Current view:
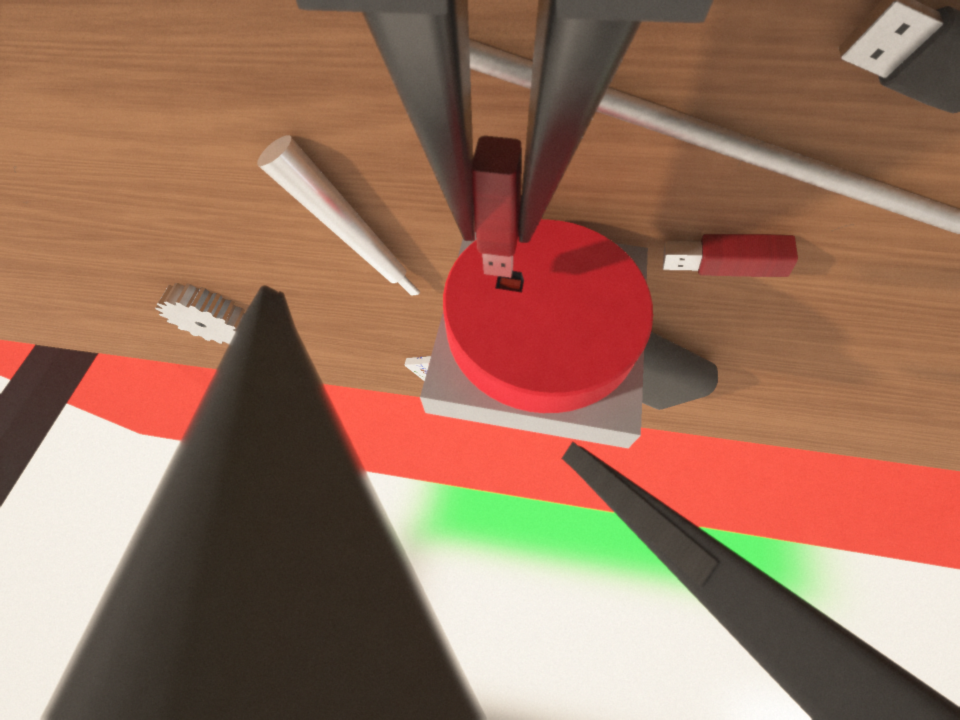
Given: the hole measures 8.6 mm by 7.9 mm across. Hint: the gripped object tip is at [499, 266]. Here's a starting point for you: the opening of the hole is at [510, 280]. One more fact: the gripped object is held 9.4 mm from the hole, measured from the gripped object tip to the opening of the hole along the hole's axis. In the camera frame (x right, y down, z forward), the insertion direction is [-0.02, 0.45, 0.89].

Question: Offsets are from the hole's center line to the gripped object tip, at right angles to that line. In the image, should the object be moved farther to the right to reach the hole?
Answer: Yes
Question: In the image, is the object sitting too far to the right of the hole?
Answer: No
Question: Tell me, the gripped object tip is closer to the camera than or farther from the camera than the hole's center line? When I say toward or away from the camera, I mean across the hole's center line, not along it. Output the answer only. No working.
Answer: closer
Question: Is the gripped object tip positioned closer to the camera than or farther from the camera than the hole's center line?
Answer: closer
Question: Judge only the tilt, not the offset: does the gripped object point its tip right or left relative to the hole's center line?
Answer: right
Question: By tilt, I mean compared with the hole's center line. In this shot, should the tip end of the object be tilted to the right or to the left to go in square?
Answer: It should be tilted to the left.
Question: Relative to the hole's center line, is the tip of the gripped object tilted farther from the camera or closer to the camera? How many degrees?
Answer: farther, 1 deg
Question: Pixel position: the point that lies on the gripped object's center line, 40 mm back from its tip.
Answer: [496, 155]
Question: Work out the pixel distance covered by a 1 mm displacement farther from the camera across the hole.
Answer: 2.6
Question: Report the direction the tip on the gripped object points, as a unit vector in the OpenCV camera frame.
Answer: [0.02, 0.44, 0.90]
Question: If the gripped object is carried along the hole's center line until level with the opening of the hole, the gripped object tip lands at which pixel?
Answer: [498, 284]
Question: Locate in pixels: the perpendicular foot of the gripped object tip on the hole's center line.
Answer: [511, 261]
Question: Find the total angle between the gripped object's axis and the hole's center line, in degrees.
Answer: 2 deg
